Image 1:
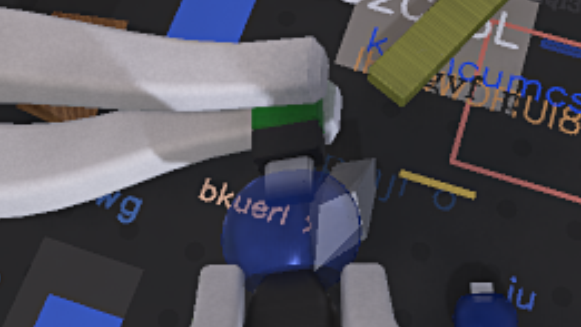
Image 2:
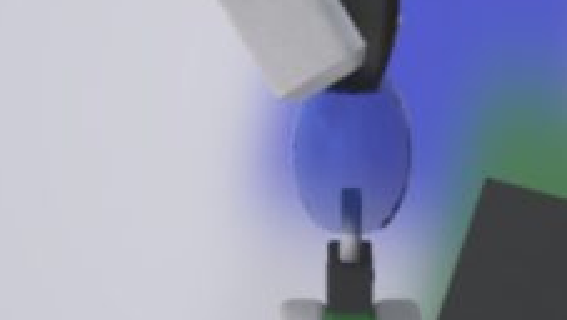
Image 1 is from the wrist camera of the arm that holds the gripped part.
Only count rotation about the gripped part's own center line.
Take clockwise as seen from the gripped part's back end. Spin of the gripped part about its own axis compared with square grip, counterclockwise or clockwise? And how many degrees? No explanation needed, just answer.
15° counterclockwise

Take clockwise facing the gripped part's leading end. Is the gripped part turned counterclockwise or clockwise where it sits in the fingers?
Clockwise

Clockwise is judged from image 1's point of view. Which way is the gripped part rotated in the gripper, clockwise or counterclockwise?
Counterclockwise
